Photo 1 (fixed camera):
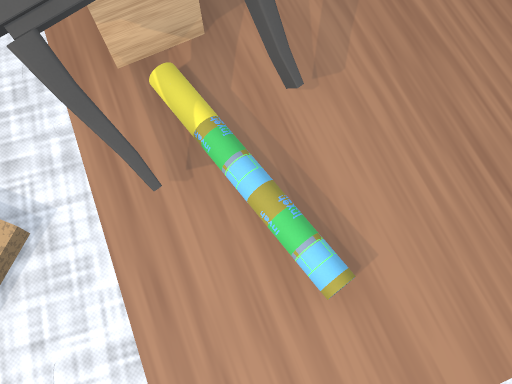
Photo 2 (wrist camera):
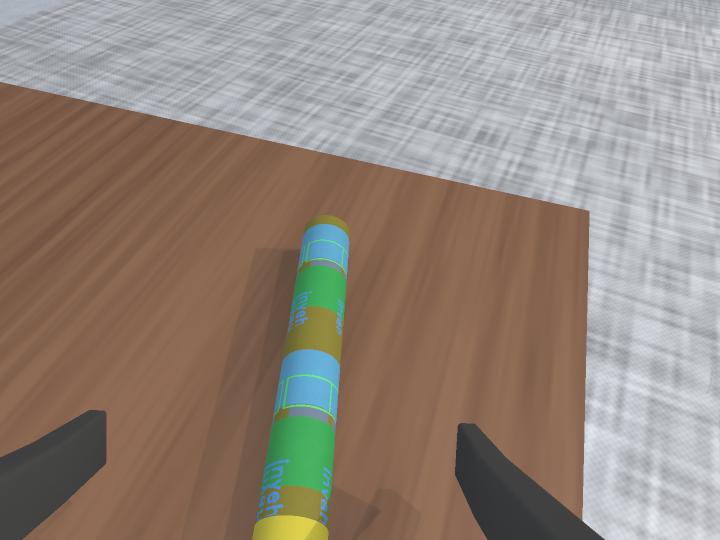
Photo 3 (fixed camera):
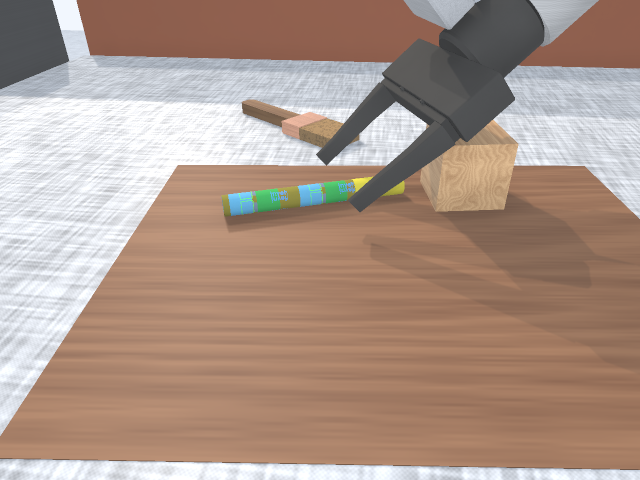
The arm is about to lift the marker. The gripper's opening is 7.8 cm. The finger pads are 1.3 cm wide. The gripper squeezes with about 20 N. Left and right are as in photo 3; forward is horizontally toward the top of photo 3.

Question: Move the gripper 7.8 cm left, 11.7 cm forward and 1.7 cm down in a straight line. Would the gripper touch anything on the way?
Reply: Yes
